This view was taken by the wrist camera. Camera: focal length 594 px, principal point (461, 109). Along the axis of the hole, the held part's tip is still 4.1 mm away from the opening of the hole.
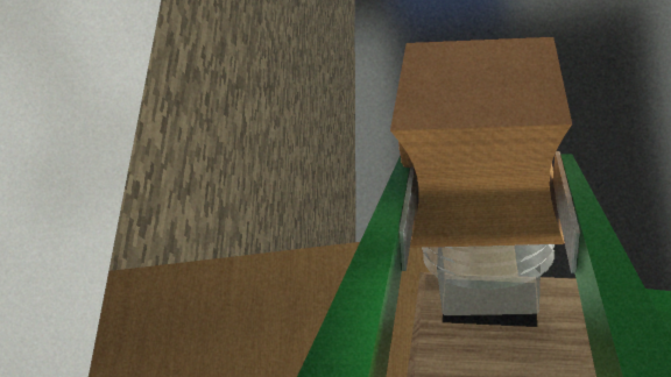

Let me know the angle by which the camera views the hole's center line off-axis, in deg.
34
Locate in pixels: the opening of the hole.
(490, 302)
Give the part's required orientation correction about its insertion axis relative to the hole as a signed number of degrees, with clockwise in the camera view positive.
2°
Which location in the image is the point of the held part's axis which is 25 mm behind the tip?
(487, 235)
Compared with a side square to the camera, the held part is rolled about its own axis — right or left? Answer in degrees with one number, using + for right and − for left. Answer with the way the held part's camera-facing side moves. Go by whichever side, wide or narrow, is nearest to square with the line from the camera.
-1
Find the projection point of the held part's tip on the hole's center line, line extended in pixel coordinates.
(490, 293)
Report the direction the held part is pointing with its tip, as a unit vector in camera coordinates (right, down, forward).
[0.06, 0.81, 0.59]
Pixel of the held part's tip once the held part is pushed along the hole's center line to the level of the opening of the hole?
(489, 302)
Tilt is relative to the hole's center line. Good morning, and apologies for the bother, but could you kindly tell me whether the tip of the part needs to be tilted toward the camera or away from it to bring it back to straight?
Away
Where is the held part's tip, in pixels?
(490, 293)
